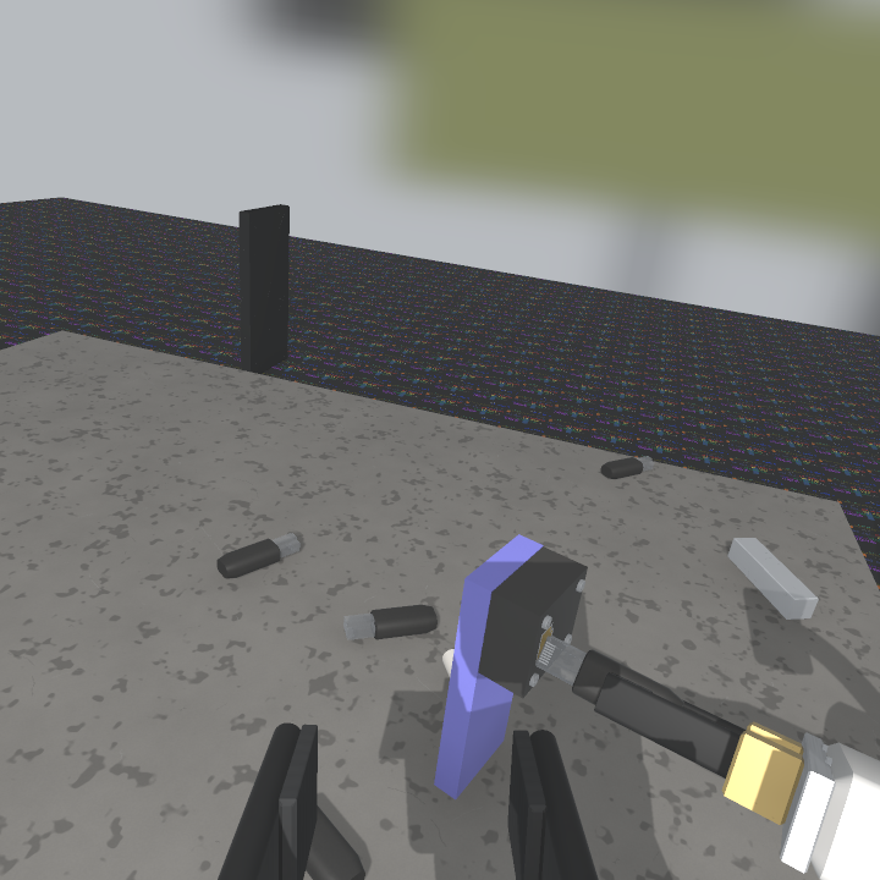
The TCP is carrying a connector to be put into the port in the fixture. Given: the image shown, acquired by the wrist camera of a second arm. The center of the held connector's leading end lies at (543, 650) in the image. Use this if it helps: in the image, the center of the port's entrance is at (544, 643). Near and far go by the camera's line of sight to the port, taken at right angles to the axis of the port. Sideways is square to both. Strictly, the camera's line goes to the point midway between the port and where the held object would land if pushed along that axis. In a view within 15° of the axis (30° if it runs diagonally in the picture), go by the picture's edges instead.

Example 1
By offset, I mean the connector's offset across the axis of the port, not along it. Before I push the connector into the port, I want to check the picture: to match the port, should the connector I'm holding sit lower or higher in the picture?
higher

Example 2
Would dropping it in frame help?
No

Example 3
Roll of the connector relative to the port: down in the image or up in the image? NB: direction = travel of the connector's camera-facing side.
up

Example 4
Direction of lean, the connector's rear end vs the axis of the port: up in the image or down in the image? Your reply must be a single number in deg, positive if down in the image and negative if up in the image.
0

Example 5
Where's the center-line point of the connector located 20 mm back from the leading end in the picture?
(594, 677)

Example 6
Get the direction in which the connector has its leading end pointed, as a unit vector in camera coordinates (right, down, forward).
[-0.83, -0.34, 0.45]

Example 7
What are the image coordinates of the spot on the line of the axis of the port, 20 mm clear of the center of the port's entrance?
(594, 670)

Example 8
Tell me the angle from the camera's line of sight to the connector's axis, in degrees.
78°

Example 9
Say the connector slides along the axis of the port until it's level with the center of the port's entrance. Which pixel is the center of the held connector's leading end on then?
(542, 649)

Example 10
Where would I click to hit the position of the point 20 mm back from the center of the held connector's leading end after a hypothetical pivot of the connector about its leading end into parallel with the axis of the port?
(594, 677)
